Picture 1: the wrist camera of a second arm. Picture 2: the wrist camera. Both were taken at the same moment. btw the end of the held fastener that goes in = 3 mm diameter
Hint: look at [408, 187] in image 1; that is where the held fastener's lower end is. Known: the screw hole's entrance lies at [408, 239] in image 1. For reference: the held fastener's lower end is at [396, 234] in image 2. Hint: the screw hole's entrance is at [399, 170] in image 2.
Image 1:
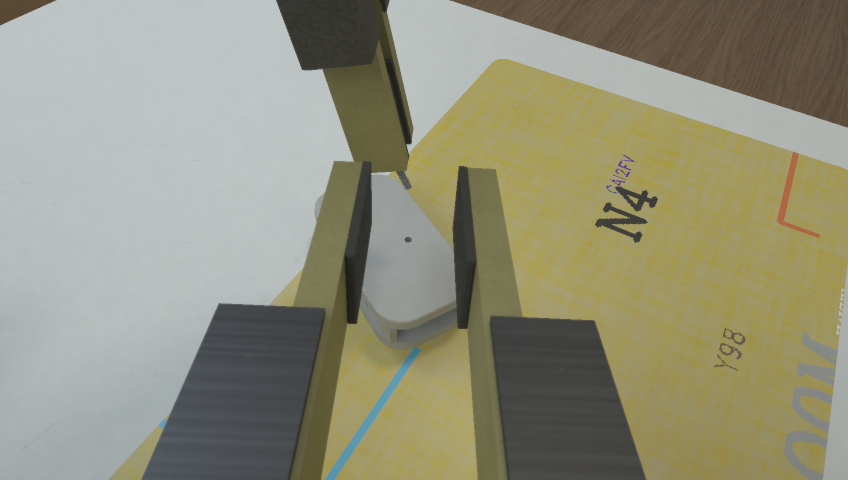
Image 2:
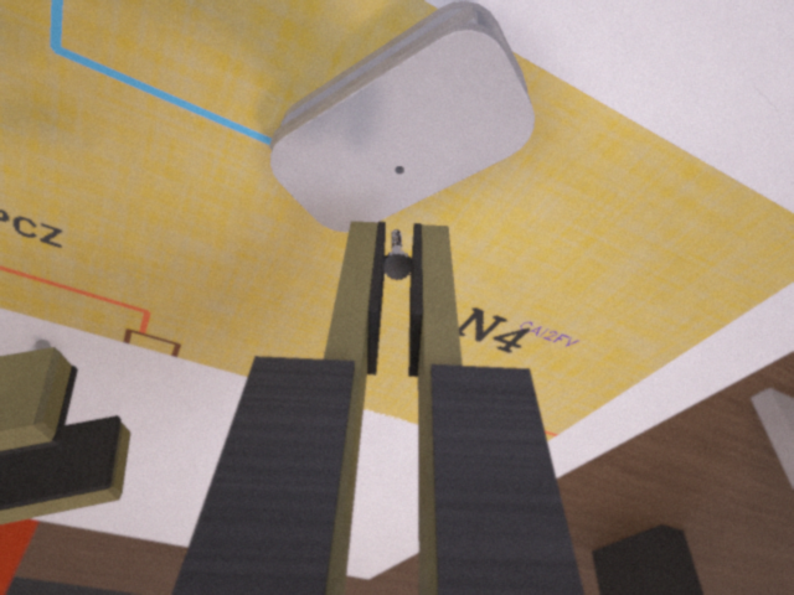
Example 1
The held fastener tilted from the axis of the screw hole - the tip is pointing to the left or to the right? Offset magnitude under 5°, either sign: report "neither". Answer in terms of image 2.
neither
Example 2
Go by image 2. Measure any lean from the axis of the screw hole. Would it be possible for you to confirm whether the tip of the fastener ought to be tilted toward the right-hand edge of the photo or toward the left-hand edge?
It ought to be tilted toward the right-hand edge.
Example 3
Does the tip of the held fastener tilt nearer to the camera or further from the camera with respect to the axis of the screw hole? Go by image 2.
further
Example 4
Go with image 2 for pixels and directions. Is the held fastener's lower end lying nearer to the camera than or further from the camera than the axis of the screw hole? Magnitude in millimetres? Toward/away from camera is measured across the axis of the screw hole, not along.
0 mm
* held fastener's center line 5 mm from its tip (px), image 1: [403, 178]
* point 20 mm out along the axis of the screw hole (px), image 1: [408, 207]
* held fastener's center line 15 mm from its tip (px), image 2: [397, 252]
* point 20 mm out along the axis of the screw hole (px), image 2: [397, 209]
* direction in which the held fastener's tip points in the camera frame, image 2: [-0.03, -0.42, 0.90]
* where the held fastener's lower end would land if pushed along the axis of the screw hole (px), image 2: [399, 170]
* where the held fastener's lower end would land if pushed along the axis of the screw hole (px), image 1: [408, 239]
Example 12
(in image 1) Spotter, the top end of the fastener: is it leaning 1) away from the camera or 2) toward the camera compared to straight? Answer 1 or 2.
1
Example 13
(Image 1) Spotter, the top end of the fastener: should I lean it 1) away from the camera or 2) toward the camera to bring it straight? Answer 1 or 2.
2
